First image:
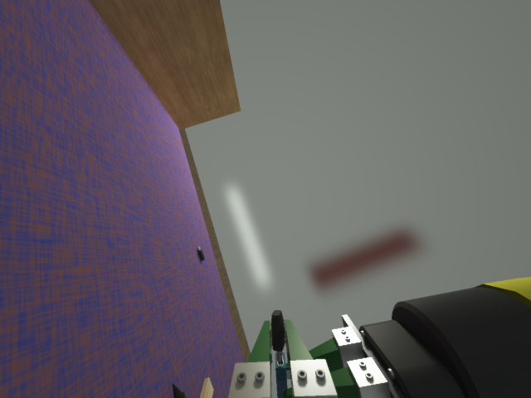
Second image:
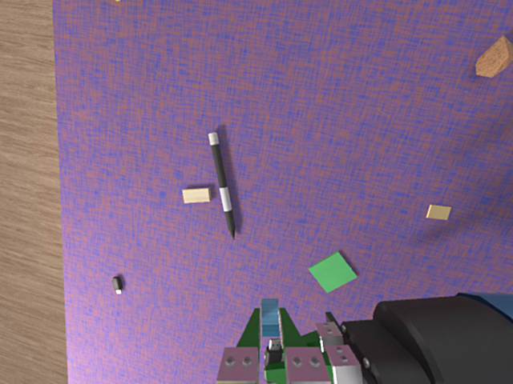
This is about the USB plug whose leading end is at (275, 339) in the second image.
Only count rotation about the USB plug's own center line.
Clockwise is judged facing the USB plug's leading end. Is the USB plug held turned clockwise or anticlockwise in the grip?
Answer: anticlockwise
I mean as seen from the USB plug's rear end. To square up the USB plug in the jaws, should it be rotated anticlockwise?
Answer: yes
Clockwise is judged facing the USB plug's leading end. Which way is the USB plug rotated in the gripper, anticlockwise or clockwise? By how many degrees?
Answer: 15° anticlockwise
